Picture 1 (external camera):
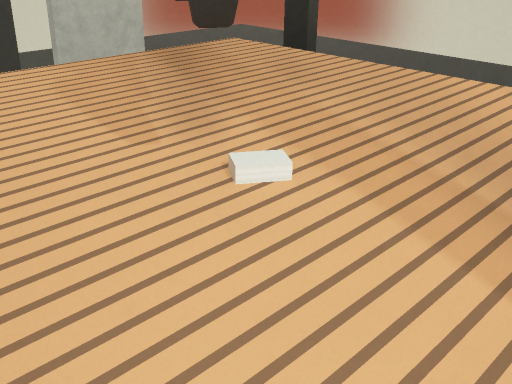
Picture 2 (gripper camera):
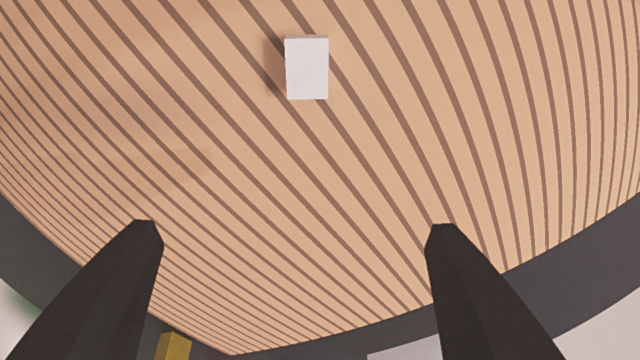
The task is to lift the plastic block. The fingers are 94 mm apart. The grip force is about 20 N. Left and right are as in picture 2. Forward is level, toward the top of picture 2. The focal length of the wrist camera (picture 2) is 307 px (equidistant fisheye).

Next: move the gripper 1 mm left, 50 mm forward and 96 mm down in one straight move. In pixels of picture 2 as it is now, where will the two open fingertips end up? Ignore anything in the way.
[209, 29] and [387, 26]

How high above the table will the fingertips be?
-11 mm

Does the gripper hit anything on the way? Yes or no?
Yes
